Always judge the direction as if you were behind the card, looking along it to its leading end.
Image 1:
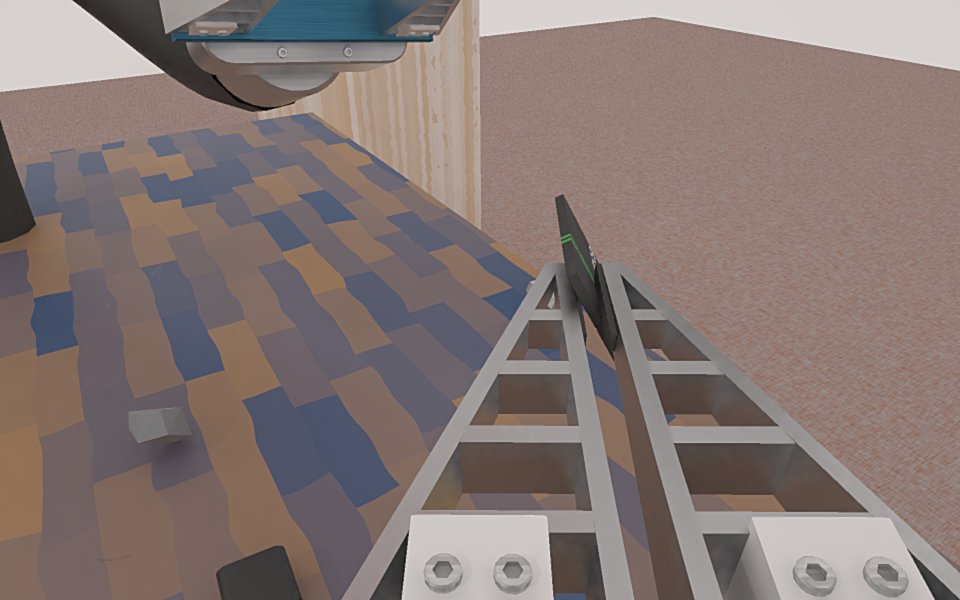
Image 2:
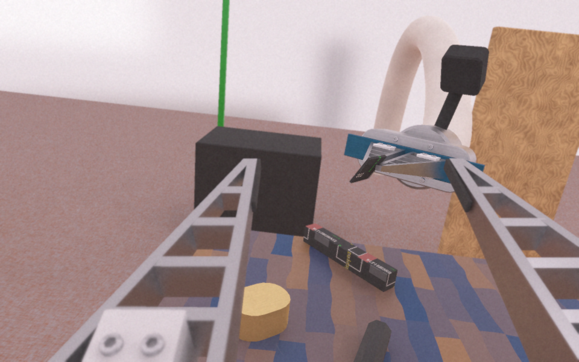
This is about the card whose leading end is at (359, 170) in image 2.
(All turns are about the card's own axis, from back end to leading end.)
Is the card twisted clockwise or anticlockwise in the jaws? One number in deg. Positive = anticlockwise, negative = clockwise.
28

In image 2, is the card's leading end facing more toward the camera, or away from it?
Toward

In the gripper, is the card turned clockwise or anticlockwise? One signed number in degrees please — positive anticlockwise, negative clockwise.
28
